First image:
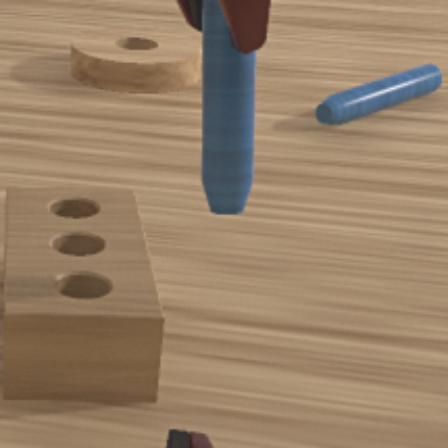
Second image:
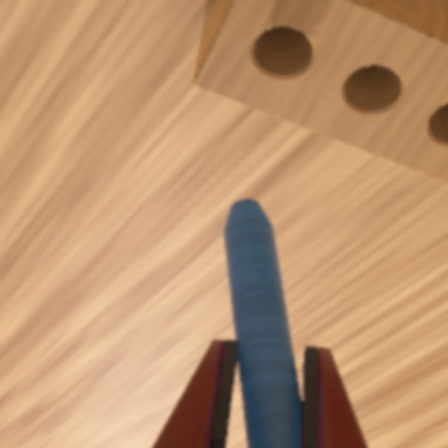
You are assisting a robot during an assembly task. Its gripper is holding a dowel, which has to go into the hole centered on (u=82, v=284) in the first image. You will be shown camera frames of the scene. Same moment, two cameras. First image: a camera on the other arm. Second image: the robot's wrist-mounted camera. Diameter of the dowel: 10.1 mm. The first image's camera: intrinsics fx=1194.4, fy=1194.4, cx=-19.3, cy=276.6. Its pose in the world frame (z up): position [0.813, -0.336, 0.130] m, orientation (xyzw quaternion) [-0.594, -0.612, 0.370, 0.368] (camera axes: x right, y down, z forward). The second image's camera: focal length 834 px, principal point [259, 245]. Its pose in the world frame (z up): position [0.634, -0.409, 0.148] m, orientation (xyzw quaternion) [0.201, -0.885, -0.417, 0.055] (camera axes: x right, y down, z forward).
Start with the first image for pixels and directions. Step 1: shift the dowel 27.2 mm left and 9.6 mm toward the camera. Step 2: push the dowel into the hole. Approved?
Not yet. Tilt the dowel's tail end 5° right and 9° toward the camera, pivoting on its tip. Then make that move, and guide it straight in.

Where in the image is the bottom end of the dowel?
[226, 210]

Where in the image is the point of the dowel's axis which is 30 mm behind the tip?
[229, 58]

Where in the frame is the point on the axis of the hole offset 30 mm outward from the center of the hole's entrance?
[90, 143]

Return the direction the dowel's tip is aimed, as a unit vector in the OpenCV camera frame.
[0.05, 0.95, 0.30]

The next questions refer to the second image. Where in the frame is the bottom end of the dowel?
[245, 209]

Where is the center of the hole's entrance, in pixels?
[282, 53]

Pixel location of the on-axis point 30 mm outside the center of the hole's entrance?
[273, 165]

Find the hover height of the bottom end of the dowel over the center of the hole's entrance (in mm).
14.2 mm

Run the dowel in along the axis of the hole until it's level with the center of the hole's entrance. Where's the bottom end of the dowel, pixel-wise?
[250, 160]

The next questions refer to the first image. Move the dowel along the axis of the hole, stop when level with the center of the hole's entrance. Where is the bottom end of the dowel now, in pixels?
[219, 274]

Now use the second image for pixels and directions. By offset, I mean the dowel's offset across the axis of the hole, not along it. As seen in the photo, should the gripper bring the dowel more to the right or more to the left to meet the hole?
It should bring it more to the right.
